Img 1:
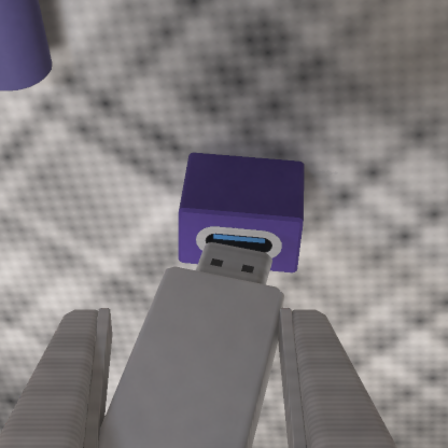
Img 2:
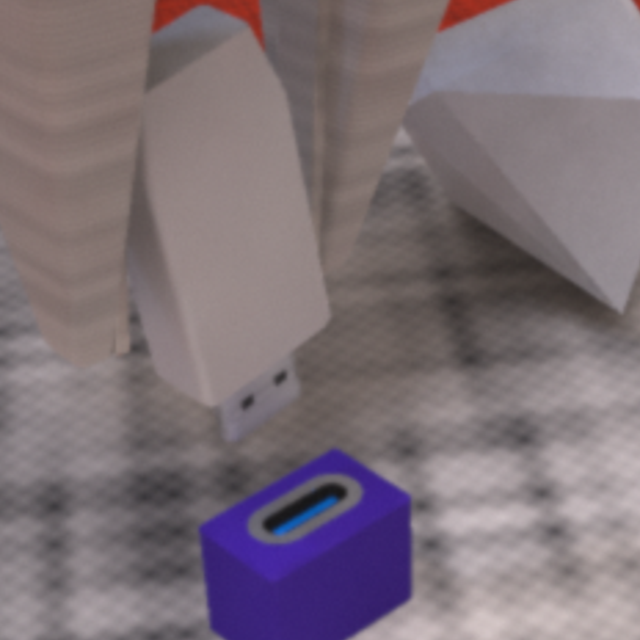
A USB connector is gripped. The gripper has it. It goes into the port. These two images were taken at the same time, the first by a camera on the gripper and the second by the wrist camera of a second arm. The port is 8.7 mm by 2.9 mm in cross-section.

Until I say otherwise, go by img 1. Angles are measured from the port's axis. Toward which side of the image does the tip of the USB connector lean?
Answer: Right
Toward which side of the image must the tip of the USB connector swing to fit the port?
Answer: Left
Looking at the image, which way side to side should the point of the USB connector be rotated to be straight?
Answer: Left
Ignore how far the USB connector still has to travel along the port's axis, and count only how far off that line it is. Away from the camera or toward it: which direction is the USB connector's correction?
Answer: Away from the camera.
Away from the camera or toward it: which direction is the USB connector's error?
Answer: Toward the camera.
